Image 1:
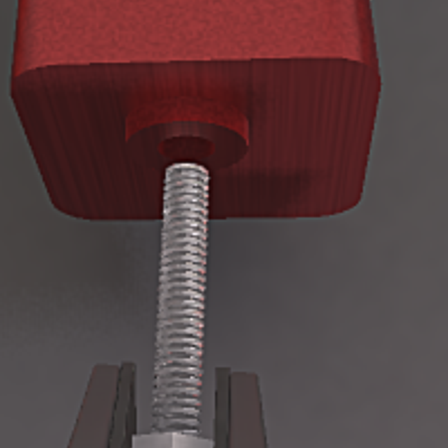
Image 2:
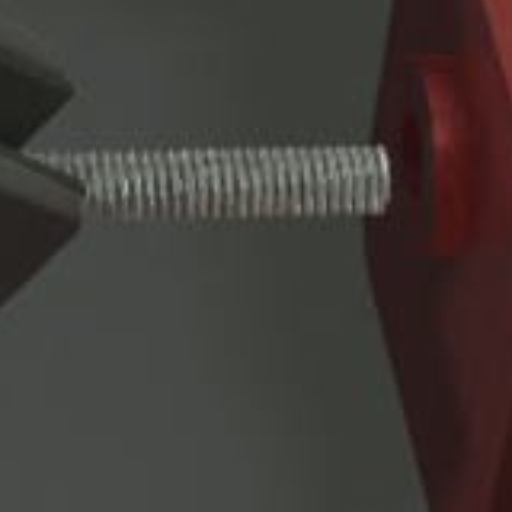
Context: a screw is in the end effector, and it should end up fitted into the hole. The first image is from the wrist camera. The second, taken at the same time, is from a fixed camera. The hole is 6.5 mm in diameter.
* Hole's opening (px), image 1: [186, 148]
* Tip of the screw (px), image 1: [187, 172]
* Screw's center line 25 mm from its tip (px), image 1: [176, 413]
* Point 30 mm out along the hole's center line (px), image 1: [190, 447]
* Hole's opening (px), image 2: [412, 157]
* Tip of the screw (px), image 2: [382, 180]
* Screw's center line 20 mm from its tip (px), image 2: [101, 185]
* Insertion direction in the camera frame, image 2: [0.99, -0.11, 0.12]
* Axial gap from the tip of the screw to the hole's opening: 2 mm
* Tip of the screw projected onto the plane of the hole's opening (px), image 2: [408, 178]
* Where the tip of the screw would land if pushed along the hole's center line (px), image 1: [187, 156]
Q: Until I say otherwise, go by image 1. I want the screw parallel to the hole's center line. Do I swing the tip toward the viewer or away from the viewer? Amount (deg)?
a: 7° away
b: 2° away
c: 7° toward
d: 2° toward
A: d
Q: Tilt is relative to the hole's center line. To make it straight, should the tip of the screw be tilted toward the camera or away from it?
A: The tip should be tilted 2° toward the camera.
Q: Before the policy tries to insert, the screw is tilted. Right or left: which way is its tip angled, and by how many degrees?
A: Right, 3 degrees
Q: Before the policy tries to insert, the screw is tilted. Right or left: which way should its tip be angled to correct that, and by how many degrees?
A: Left, 3 degrees
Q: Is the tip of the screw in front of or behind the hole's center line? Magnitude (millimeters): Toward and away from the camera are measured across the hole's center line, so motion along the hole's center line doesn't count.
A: Behind, 2 mm
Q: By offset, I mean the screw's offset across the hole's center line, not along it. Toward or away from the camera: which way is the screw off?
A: Away from the camera
